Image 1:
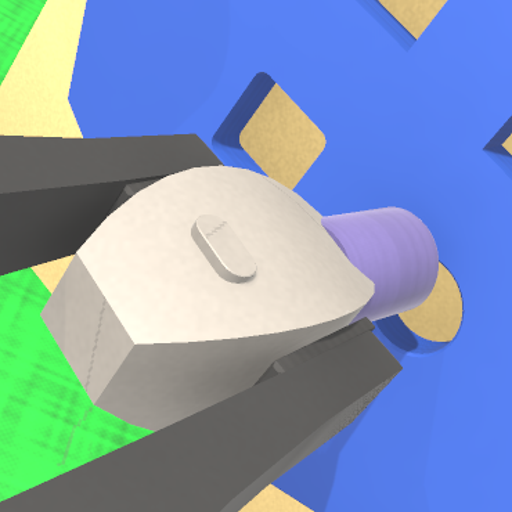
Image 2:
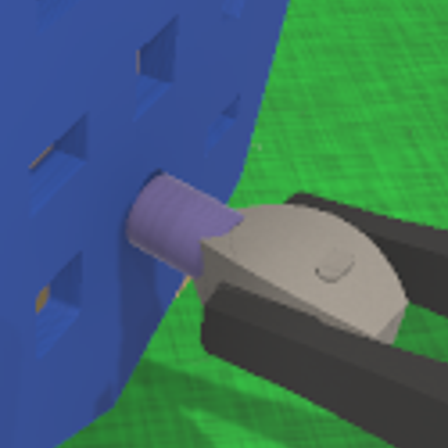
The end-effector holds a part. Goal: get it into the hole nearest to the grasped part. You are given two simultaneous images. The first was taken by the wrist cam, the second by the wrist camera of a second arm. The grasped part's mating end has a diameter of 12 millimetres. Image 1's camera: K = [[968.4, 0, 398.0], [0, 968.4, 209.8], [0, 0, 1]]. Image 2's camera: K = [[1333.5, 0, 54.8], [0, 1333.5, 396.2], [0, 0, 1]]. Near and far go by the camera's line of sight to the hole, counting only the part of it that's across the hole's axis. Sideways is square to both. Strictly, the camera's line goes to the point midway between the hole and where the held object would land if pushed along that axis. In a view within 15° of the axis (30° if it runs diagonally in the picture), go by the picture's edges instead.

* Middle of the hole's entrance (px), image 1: (413, 303)
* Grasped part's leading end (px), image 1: (397, 258)
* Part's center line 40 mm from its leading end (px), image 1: (103, 324)
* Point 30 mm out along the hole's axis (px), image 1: (261, 380)
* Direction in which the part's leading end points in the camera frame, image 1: [0.59, -0.09, 0.80]
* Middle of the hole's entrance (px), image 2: (147, 208)
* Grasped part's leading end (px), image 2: (148, 208)
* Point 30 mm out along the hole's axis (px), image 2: (322, 271)
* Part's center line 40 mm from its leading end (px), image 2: (374, 333)
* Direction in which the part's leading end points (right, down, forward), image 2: [-0.78, -0.50, 0.39]
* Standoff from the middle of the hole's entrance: 2 mm
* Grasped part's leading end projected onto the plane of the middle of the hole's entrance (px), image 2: (134, 203)
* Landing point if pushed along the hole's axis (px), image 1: (407, 254)
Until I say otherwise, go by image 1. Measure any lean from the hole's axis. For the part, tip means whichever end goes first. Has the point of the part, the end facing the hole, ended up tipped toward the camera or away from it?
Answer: Toward the camera
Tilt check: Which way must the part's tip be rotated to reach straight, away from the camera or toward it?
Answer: The tip must be rotated 6° away from the camera.
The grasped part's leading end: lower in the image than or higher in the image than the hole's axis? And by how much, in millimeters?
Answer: Higher, 5 mm
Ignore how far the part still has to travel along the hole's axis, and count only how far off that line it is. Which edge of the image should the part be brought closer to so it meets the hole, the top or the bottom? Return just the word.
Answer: bottom
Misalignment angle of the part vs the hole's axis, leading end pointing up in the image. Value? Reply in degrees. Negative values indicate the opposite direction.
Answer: -6
